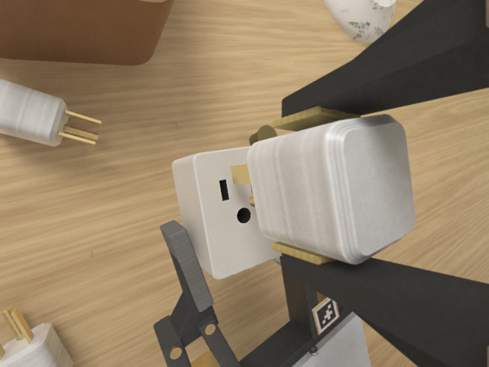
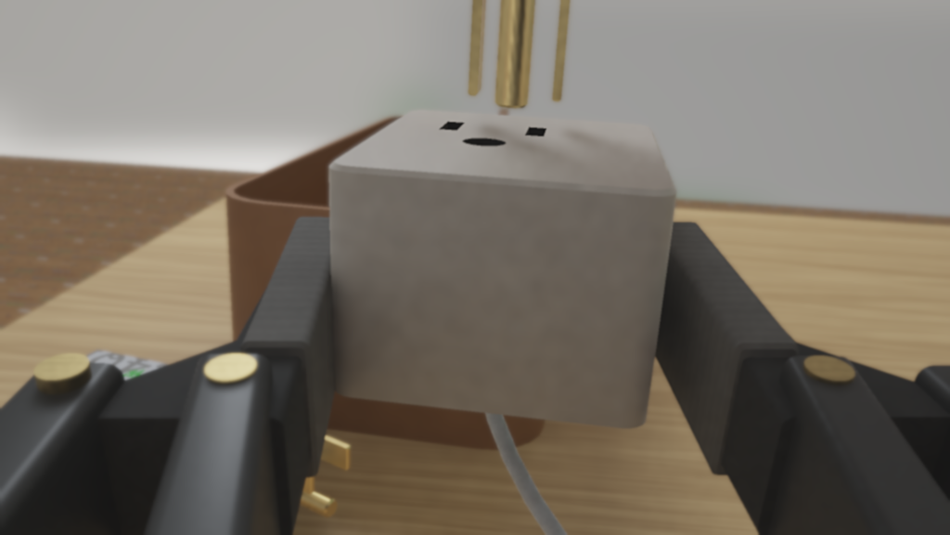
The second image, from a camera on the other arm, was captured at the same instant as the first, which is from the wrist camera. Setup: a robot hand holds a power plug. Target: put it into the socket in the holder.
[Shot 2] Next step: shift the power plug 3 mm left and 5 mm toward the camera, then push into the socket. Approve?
No. Turn the power plug 2° clockwise, as seen from its back end. Then make that move, and push it straight in.

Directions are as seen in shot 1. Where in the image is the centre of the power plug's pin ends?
[250, 184]

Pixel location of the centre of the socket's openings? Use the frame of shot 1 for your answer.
[241, 200]

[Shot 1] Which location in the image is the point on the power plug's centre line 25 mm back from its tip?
[296, 185]

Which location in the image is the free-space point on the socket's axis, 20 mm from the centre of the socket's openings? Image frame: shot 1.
[272, 204]

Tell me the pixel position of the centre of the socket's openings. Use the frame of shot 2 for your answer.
[489, 134]

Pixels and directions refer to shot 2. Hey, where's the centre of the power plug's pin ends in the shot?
[513, 101]

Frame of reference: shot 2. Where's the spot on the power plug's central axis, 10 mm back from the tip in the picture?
[518, 30]

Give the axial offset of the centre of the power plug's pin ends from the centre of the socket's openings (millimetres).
4

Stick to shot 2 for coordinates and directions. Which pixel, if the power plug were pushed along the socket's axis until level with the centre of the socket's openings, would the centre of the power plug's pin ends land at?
[511, 129]

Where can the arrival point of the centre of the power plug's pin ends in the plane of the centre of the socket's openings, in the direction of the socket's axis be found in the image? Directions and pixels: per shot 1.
[245, 184]

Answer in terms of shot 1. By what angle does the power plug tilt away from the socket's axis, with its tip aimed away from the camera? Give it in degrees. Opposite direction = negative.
0
